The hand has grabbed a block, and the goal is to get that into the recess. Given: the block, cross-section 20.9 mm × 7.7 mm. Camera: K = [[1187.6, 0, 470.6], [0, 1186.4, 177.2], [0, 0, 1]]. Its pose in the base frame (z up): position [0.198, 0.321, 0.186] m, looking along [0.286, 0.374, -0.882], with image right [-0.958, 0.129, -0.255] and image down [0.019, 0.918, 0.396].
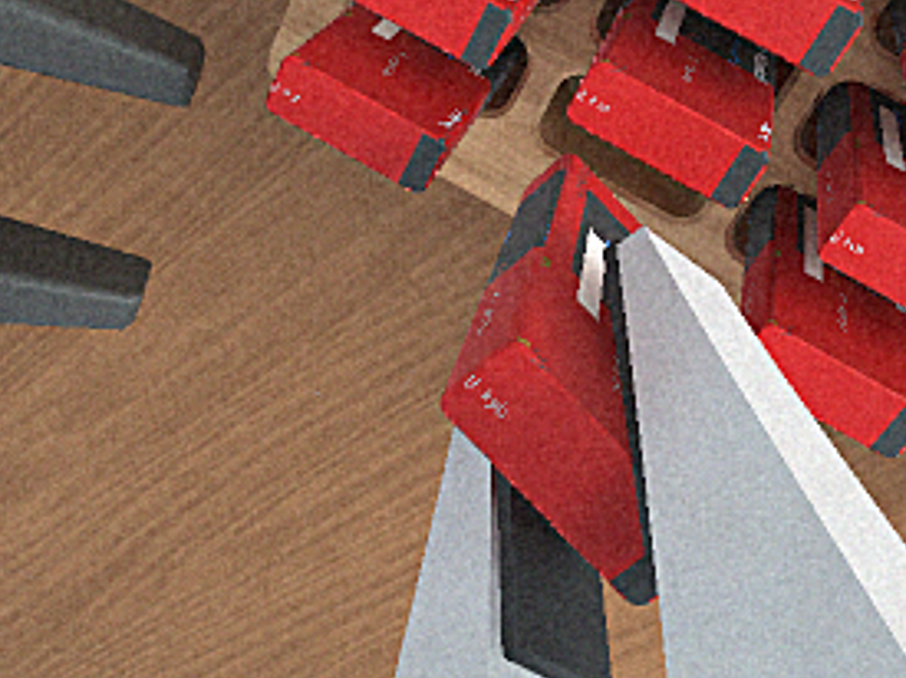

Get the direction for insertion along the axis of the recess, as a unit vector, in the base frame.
[0.00, 0.00, -1.00]
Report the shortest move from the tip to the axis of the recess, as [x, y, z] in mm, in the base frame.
[1.7, 1.3, 0.0]
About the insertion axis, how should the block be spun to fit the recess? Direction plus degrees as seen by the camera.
CCW 19°
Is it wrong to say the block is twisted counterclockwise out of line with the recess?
Yes
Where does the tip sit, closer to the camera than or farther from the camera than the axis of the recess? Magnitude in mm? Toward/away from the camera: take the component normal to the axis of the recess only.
Closer, 1.8 mm
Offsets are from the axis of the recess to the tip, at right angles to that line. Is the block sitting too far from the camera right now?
No
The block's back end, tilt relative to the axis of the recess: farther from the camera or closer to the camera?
Closer
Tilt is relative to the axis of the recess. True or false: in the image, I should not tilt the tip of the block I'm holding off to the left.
True
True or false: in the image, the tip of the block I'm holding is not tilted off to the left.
False
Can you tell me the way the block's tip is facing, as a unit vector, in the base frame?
[0.13, 0.14, -0.98]
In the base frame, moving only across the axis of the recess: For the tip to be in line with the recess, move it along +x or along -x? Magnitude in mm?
+x, 1.7 mm
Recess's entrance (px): [630, 149]
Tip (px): [607, 237]
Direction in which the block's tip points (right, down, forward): [0.15, -0.25, 0.96]
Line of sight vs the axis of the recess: 23 deg
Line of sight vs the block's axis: 18 deg
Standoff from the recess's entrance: 29.6 mm
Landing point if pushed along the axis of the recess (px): [641, 140]
